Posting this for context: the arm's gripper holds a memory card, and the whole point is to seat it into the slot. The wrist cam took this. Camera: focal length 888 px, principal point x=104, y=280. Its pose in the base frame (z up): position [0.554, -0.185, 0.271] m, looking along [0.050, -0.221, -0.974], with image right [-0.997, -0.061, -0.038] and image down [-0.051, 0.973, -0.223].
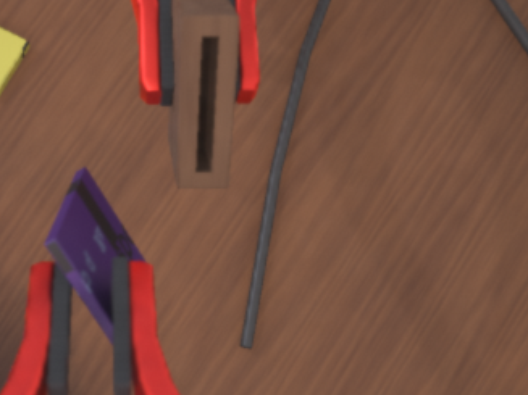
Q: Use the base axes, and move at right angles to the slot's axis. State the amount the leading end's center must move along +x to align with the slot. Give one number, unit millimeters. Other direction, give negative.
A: -15.8
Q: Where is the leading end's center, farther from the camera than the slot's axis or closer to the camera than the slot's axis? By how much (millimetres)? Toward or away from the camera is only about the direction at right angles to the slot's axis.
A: farther, 18.3 mm
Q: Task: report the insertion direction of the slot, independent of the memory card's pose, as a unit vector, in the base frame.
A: [0.07, -0.66, -0.75]
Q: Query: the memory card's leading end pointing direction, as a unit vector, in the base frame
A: [-0.06, -0.65, -0.76]
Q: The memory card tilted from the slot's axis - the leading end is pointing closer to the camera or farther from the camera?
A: farther
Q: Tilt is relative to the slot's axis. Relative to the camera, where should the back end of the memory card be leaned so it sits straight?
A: Away from the camera
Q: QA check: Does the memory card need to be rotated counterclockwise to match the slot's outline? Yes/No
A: No
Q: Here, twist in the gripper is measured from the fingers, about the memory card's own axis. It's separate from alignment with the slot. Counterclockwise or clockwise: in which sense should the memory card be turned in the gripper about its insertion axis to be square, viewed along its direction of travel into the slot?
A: Clockwise
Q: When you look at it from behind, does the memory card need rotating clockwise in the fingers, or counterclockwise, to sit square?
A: clockwise
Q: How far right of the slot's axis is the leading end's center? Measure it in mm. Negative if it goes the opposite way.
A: -19.6
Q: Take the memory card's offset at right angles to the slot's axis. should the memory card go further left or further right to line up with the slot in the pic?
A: further right
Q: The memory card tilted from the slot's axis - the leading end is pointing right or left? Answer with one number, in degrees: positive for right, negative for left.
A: 7
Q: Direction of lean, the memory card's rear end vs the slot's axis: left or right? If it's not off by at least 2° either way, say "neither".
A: left
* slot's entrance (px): x=207, y=106
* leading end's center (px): x=114, y=221
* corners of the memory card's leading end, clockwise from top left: x=76, y=171, x=85, y=166, x=152, y=270, x=142, y=274
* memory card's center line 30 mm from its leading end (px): x=92, y=297
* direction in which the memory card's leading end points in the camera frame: [0.13, -0.46, 0.88]
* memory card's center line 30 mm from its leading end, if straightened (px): x=116, y=301
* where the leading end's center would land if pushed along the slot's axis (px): x=114, y=216
